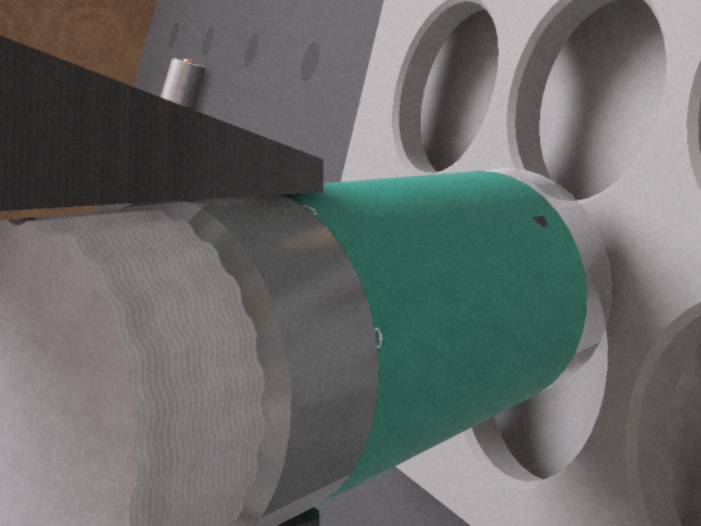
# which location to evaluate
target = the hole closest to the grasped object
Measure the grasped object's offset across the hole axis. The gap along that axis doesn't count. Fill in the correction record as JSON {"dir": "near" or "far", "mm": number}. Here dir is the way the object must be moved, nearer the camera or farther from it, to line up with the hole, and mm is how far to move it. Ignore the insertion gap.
{"dir": "far", "mm": 4.8}

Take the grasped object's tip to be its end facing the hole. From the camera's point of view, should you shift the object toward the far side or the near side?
The far side

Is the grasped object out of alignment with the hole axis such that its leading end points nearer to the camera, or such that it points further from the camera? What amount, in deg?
further, 22°

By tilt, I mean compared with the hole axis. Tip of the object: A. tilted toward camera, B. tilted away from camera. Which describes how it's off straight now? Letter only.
B

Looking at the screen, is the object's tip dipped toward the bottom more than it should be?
No

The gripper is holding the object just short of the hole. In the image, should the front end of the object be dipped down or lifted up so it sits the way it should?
down
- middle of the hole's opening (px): (522, 356)
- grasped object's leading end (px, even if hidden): (518, 275)
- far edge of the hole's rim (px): (458, 344)
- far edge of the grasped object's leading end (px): (442, 275)
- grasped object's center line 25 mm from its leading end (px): (419, 303)
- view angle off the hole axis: 51°
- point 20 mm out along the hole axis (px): (414, 344)
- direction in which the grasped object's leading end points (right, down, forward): [0.56, 0.03, 0.83]
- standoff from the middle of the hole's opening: 6.3 mm
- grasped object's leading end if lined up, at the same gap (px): (490, 353)
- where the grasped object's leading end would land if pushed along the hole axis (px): (551, 281)
